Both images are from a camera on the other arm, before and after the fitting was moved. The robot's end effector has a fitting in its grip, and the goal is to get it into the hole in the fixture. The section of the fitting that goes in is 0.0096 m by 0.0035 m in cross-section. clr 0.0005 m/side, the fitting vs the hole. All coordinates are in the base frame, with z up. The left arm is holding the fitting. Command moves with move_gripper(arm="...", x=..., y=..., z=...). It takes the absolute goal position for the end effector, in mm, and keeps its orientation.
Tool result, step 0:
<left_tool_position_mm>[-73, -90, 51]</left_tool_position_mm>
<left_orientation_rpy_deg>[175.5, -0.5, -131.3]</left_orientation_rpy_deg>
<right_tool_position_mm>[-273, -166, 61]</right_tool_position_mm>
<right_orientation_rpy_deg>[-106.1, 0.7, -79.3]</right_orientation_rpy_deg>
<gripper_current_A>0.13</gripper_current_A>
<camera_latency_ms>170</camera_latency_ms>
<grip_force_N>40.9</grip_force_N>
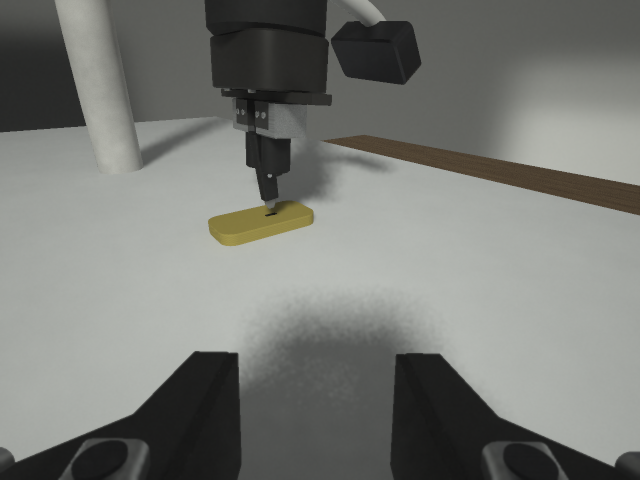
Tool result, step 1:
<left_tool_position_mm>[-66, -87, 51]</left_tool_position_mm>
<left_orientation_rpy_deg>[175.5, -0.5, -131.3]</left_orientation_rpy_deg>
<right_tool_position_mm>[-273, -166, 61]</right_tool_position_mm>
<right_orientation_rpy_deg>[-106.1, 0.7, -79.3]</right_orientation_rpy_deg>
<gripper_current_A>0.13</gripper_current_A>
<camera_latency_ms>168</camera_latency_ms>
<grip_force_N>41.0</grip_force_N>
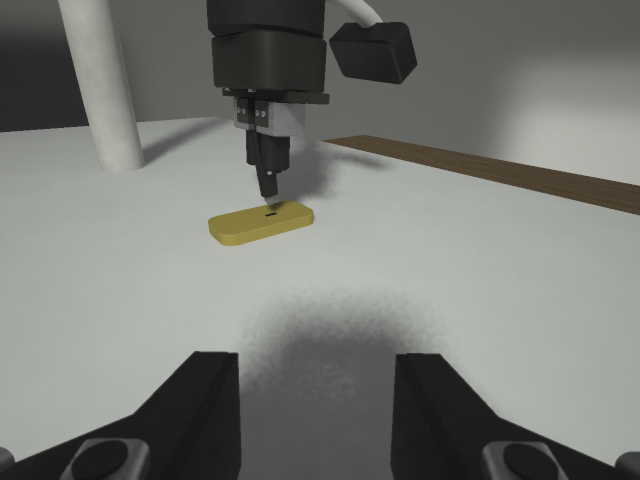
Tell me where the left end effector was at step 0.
[-73, -90, 51]
